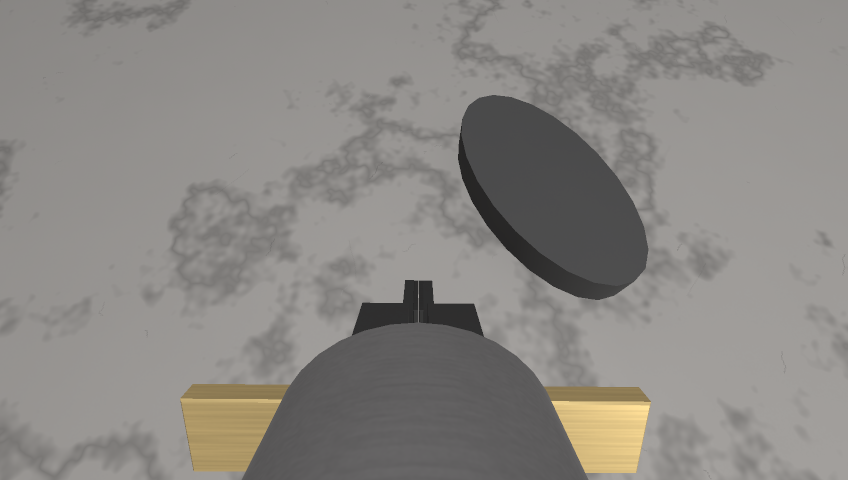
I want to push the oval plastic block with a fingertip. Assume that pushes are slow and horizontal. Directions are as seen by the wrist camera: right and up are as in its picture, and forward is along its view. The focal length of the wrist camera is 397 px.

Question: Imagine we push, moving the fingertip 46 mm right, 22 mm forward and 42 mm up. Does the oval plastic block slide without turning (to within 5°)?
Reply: Yes
